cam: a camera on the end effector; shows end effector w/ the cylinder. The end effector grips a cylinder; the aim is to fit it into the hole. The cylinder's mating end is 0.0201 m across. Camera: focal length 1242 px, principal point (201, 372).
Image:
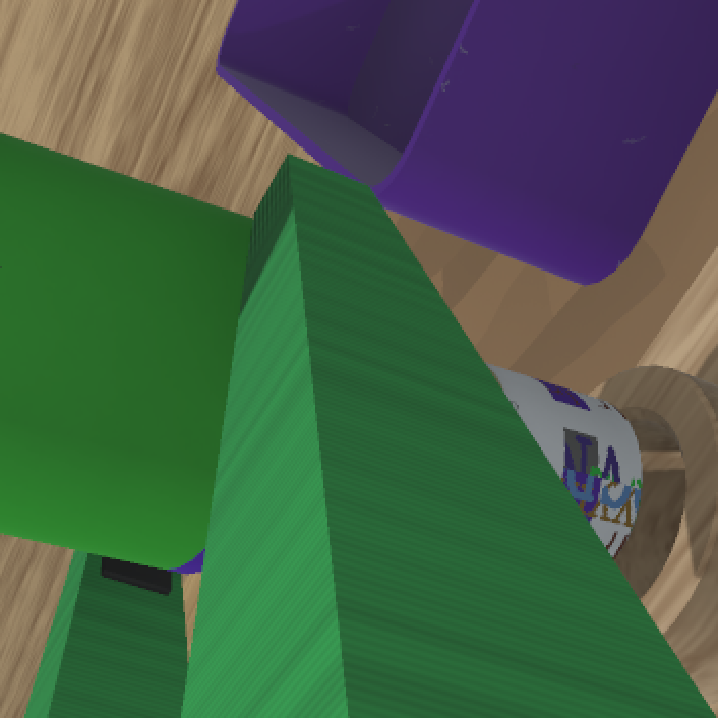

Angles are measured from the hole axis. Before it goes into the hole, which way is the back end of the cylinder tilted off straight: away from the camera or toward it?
The back end is tilted 6° toward the camera.
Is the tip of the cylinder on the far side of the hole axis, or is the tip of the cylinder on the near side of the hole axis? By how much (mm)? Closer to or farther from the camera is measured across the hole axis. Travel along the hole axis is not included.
far side, 1 mm
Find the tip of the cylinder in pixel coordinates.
(579, 496)
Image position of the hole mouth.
(607, 513)
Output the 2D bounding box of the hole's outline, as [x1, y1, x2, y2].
[546, 416, 678, 613]
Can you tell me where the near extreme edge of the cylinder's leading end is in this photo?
(637, 515)
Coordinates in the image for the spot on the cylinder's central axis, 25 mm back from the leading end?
(369, 438)
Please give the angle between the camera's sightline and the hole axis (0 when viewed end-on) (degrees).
56°
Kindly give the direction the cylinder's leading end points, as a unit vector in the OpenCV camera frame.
[0.90, 0.26, 0.36]
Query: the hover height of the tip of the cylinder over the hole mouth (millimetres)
3 mm
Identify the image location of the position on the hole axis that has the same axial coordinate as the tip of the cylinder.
(581, 504)
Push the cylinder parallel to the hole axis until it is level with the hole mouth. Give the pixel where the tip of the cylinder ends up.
(605, 505)
